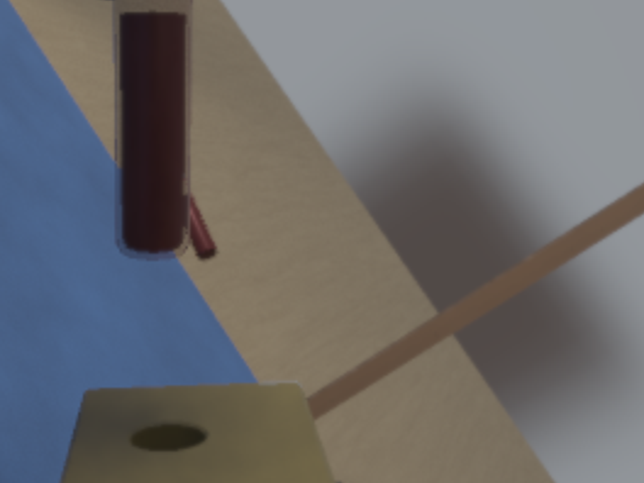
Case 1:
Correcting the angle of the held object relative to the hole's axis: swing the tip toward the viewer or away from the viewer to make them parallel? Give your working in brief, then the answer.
If it were straight, the held object would be seen about 79° from end-on
It's seen about 72° from end-on
Its tail end leans 79 - 72 = 7° toward the viewer, so its tip points away from the viewer
=> Toward
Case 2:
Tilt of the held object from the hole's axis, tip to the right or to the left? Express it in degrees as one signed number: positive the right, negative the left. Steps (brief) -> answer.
Tip at [153, 250]
30 mm back along its center line: [152, 23]
If it were straight, that would be at [142, 22]
The difference has a component of 9.9 px to the right
At about 7.84 px/mm, that's 9.9 / 7.84 = 1.3 mm
Its tail end leans asin(1.3 / 30) = 2° that way, so its tip points to the left
=> -2
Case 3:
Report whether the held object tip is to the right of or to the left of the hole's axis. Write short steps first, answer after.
Tip at [153, 250], hole at [167, 435]
Gap along the axis ≈ 25.6 mm
Pushed straight in, it lands at [161, 429]
Its miss has a component of 6.3 px to the left
Scale that way ≈ 7.22 px/mm
Offset = 6.3 / 7.22 = 0.9 mm
=> Left
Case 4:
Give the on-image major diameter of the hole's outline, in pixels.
75
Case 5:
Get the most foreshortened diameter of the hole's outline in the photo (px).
28
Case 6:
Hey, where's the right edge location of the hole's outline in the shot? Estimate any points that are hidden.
[205, 433]
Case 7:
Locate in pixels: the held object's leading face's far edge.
[152, 240]
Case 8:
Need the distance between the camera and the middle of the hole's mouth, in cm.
14.5 cm
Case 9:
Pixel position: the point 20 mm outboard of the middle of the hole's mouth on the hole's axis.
[161, 294]
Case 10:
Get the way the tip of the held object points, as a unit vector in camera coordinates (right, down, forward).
[-0.01, 0.95, 0.30]
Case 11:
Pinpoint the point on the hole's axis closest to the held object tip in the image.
[159, 253]
